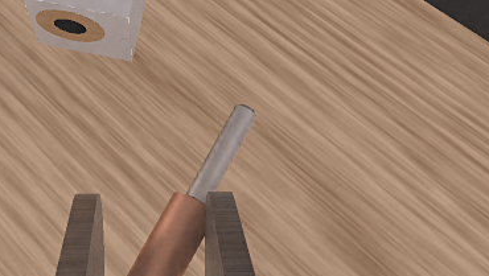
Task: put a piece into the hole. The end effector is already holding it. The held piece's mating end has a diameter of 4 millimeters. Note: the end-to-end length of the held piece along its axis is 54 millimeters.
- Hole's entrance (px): x=70, y=26
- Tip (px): x=247, y=108
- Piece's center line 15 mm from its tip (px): x=203, y=187
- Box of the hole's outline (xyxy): [53, 18, 86, 33]
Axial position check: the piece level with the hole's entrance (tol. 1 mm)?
Yes
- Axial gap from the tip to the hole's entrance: 0.6 mm
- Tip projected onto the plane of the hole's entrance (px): x=247, y=105
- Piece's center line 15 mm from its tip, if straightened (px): x=230, y=197
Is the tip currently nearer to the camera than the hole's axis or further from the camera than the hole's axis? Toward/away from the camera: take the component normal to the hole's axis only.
Further
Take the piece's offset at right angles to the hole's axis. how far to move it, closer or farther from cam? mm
closer, 16.8 mm
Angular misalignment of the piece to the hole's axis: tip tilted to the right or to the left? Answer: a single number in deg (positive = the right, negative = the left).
+17
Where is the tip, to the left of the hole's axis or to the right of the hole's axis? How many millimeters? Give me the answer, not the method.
28.9 mm right
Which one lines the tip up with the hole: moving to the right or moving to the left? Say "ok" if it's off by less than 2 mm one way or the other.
Left
